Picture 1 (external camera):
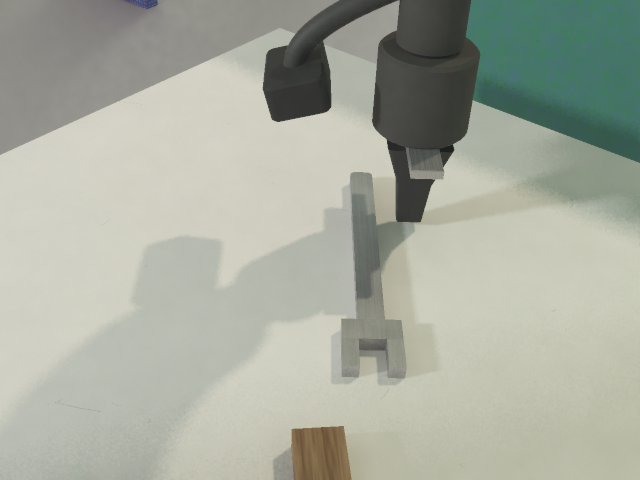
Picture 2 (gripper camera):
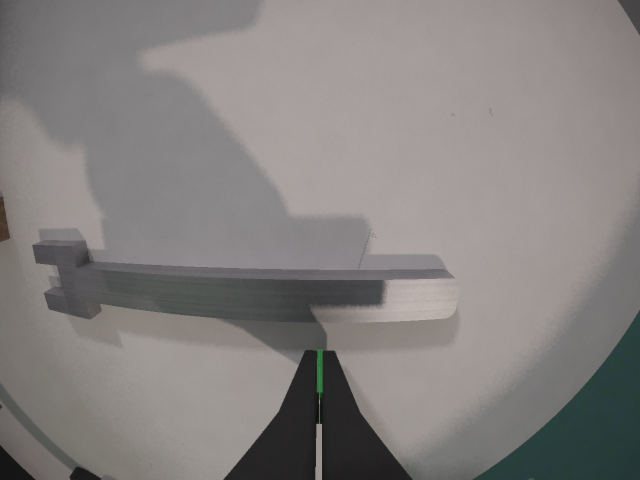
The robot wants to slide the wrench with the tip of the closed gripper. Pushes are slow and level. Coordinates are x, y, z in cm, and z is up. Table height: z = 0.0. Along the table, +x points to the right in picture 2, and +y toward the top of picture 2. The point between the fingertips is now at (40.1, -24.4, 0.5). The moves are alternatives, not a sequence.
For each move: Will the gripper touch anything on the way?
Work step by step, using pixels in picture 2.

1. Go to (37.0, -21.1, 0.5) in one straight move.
Path of the gripper's tip: (319, 365) to (231, 287)
Height above the table: 0.5 cm to 0.5 cm
After 2.1 cm, a finger hits the wrench at (280, 320).
Answer: Yes.

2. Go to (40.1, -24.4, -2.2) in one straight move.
Path of the gripper's tip: (319, 365) to (320, 329)
Height above the table: 0.5 cm to -2.2 cm
After 0.6 cm, a finger hits the table at (320, 341).
Answer: Yes.
